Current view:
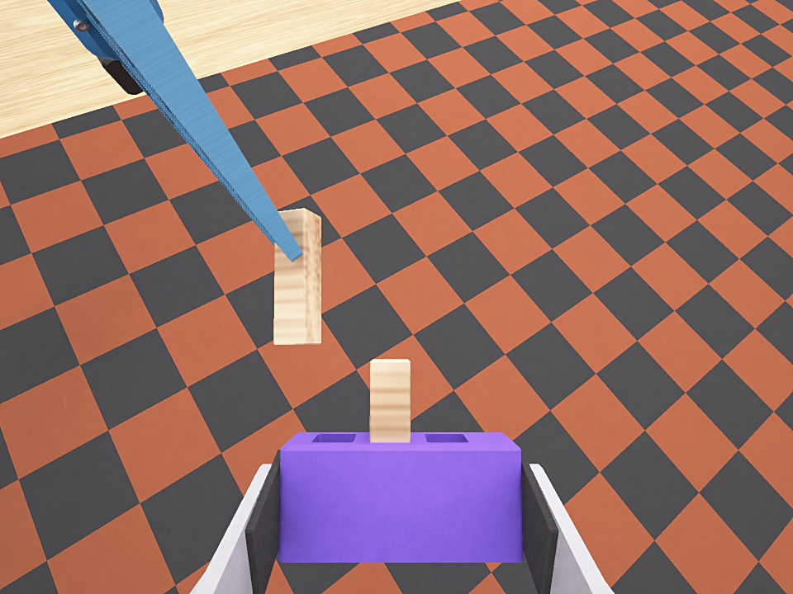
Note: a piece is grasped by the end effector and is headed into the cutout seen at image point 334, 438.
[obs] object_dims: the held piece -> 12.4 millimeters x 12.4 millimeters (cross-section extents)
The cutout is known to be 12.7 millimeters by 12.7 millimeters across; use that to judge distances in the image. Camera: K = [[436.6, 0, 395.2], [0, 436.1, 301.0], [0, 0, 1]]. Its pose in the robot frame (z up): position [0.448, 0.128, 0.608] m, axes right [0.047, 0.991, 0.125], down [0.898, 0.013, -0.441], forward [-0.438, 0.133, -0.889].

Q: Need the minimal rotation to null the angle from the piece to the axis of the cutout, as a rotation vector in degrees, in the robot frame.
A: [0, 0, -1]
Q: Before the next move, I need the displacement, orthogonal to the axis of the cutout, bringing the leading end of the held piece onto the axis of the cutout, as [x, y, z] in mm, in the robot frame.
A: [4.9, 13.1, 13.0]
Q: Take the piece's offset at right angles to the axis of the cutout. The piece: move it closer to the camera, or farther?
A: Closer
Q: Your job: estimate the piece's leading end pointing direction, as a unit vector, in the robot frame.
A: [0.94, 0.02, -0.35]
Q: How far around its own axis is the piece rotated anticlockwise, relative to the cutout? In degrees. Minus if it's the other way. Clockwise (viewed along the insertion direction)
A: -19
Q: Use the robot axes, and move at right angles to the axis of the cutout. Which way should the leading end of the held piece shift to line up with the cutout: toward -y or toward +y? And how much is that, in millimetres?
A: +y, 13.1 mm
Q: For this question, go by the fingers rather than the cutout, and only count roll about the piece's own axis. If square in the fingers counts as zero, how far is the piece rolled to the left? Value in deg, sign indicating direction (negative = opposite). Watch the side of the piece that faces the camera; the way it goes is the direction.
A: +28
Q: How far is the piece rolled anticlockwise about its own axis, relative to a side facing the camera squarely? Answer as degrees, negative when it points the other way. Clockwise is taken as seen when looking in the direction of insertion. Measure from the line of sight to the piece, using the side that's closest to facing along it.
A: -32
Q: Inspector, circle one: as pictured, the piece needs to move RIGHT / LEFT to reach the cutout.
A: Right
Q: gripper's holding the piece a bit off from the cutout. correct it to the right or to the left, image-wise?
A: to the right
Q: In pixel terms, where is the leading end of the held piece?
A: [298, 344]
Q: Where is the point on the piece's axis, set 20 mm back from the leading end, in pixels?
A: [298, 287]
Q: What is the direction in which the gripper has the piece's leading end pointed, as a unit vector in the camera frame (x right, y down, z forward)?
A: [0.02, 1.00, -0.10]
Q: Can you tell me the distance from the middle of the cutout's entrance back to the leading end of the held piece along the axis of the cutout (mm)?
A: 29.2 mm
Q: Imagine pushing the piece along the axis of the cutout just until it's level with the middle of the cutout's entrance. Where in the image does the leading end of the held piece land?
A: [296, 430]
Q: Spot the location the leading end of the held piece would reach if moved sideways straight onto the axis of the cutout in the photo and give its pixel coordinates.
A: [336, 344]
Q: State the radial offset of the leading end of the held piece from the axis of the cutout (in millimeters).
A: 19.1 mm
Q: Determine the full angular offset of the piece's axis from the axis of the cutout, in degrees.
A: 1°
